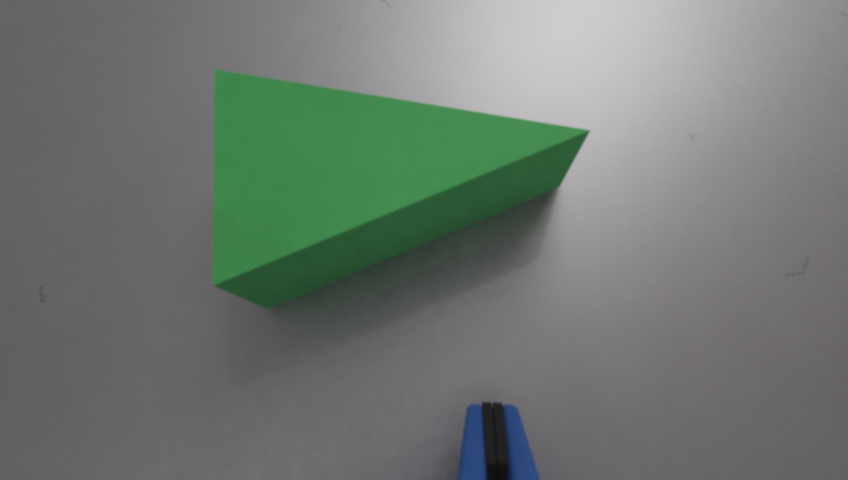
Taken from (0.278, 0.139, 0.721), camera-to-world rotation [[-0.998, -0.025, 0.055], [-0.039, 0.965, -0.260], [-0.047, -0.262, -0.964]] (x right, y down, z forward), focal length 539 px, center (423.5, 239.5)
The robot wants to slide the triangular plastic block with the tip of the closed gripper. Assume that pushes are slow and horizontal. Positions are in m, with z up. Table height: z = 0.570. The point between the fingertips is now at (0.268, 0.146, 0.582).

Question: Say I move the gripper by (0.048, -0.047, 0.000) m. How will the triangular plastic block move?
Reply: It slides, and turns clockwise by about 25° (seen from above).

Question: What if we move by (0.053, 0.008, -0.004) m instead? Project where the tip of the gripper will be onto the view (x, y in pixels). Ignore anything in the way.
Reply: (279, 441)

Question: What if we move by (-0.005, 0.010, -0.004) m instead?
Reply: (511, 461)
